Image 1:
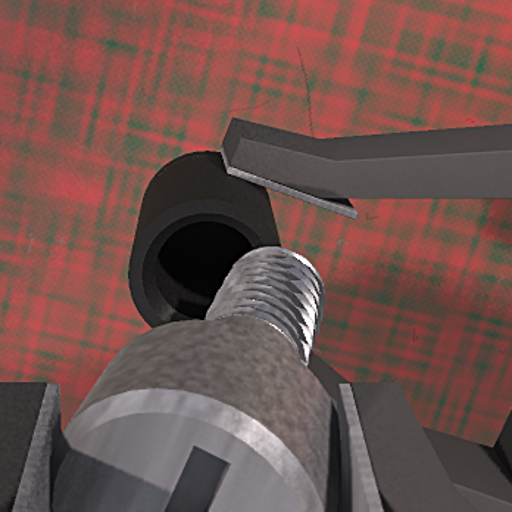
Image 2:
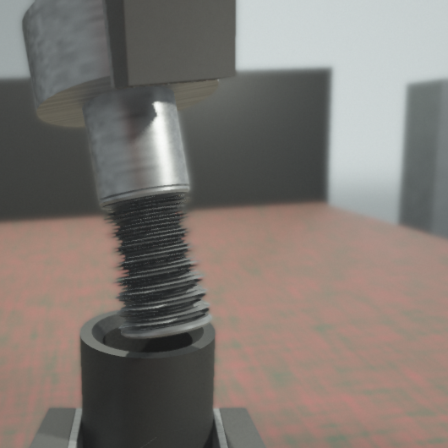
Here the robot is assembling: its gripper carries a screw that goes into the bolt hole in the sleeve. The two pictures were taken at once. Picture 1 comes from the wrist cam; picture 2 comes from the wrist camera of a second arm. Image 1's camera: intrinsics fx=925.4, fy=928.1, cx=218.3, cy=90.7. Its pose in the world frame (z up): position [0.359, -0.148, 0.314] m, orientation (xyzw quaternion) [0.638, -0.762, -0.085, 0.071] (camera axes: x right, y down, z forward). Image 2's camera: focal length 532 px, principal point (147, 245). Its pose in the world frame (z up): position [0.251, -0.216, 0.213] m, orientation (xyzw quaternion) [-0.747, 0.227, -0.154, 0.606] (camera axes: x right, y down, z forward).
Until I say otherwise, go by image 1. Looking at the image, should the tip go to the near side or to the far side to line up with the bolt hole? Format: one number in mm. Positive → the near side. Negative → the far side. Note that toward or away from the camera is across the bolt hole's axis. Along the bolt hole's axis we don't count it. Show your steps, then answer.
Image 1: tip at (276, 290), bolt hole at (207, 275)
Image 2: tip at (167, 328), bolt hole at (147, 329)
Let g be the gap along the axis, d the offset away from image 1's camera, and s the offset to the right in image 1
s ≈ 10.6 mm
In image 1 it looks 2.5 mm out along the axis: 0.37 g + 0.93 d - 0.09 s = 2.5
In image 2 it looks 0.2 mm out along the axis: 0.93 g - 0.17 d - 0.33 s = 0.2
Solving: g = 4.3 mm, d = 2.0 mm
=> 2.0

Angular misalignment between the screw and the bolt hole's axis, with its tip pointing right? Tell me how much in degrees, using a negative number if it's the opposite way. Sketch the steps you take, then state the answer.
Tip at (276, 290)
30 mm back along its center line: (231, 399)
If it were straight, that would be at (296, 385)
The difference has a component of 65.1 px left
At about 8.02 px/mm, that's 65.1 / 8.02 = 8.1 mm
Its tail end leans asin(8.1 / 30) = 16° that way, so its tip points right
=> 16

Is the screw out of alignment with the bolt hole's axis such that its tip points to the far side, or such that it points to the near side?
near side
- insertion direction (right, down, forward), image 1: [-0.02, -0.18, 0.98]
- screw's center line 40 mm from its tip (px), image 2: (126, 91)
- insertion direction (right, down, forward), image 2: [0.00, 0.98, 0.22]
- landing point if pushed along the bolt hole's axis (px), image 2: (166, 352)
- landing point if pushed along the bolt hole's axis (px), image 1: (274, 280)

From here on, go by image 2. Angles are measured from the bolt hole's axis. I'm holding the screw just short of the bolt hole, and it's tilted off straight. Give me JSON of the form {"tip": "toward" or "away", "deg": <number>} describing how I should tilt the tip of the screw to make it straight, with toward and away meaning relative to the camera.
{"tip": "away", "deg": 13}

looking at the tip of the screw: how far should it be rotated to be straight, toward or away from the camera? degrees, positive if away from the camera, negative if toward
+13°
